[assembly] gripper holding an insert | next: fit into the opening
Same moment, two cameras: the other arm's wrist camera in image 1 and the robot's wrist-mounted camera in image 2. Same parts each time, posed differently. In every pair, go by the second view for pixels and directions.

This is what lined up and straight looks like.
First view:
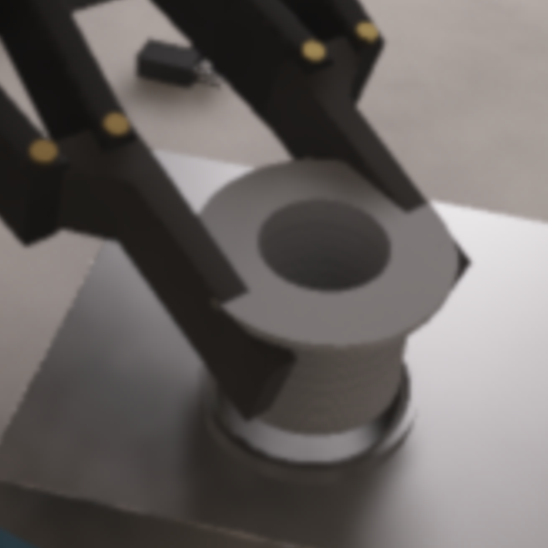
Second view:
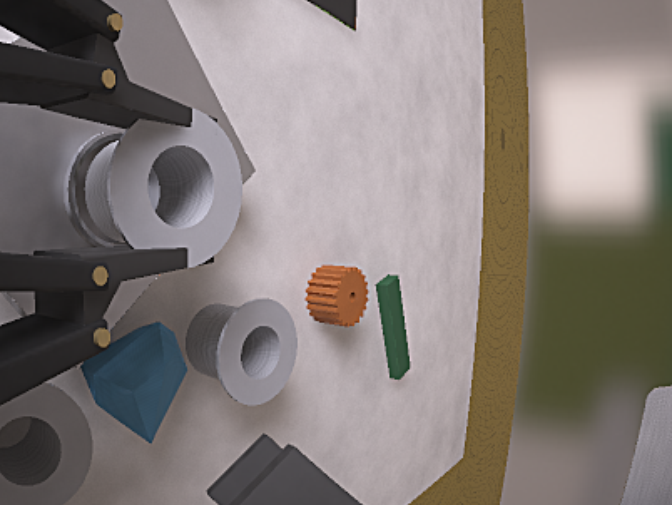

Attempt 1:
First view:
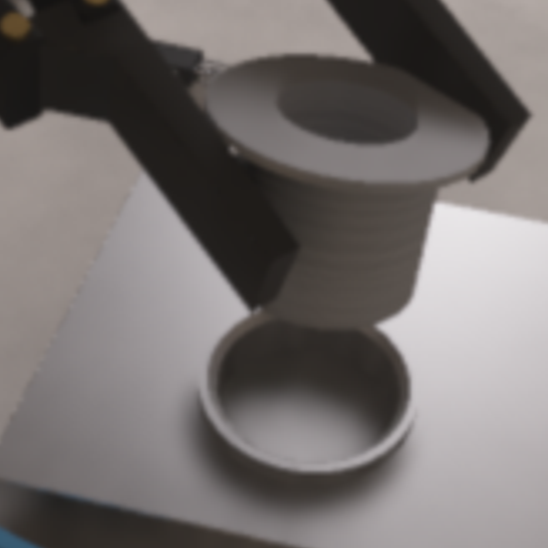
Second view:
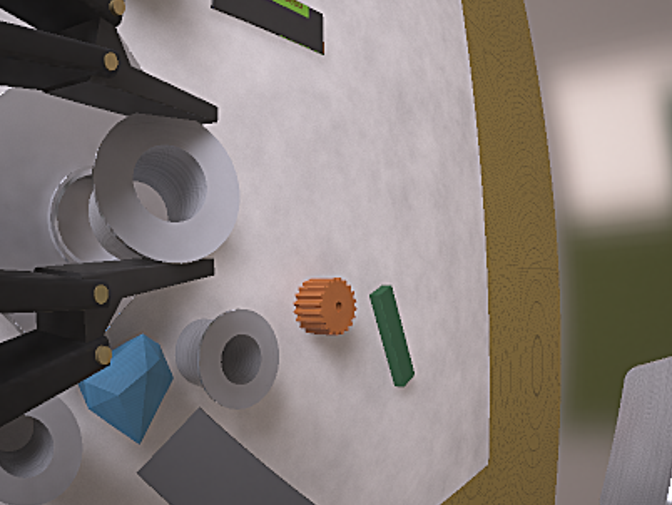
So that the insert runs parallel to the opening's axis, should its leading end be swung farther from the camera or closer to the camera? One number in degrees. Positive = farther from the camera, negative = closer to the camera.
-3
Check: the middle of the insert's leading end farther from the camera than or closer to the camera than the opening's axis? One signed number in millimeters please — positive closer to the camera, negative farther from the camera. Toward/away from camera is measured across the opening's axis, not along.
-0.7
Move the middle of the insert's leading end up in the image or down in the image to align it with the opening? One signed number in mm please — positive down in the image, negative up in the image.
-2.1

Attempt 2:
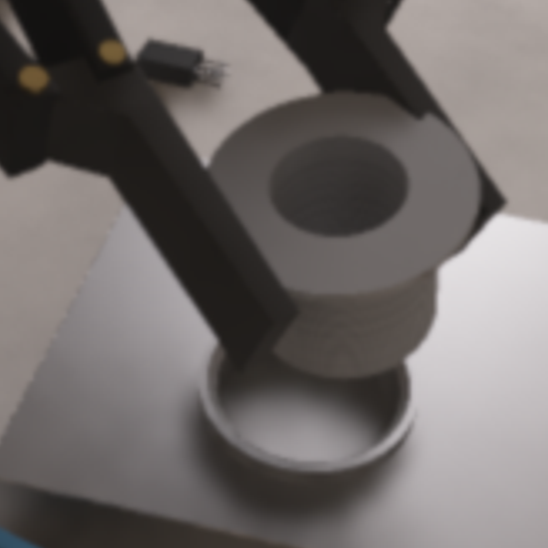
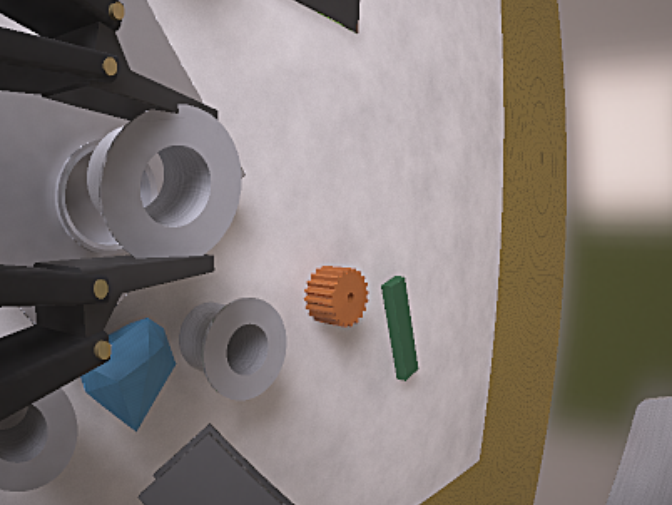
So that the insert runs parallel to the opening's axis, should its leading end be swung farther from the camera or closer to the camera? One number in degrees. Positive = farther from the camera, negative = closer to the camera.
-2
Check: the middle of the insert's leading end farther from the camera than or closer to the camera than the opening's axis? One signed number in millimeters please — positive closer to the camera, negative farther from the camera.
-1.9
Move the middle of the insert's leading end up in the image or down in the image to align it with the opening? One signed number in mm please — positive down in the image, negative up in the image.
6.3

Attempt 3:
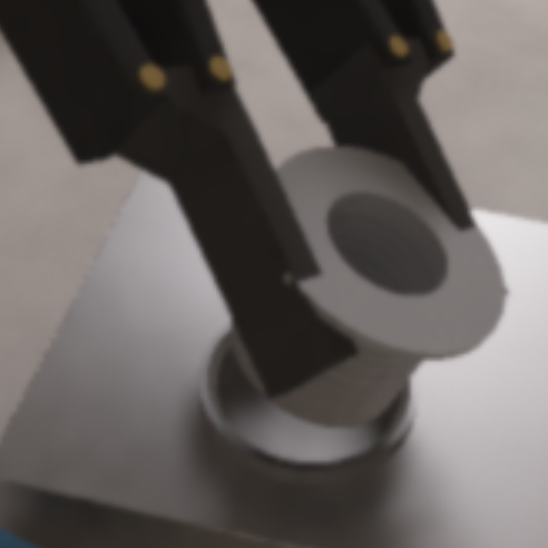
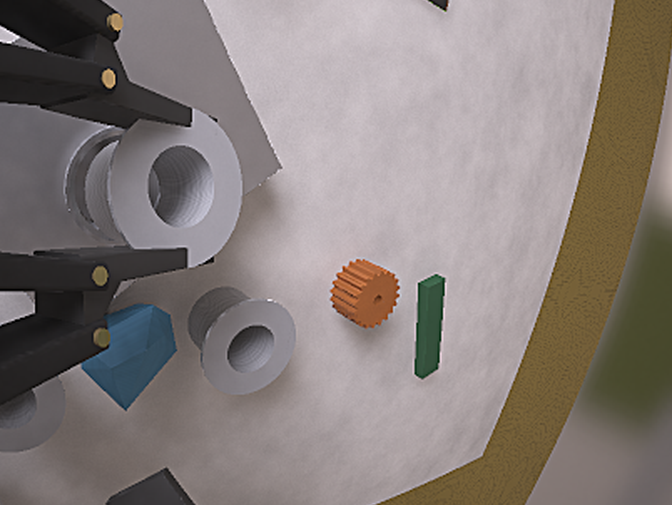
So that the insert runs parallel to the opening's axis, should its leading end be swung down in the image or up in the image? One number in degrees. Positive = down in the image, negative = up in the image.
-10
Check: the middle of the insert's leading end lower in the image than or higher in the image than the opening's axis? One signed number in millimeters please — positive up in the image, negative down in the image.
0.3
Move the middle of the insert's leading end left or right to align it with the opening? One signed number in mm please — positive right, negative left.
-0.4
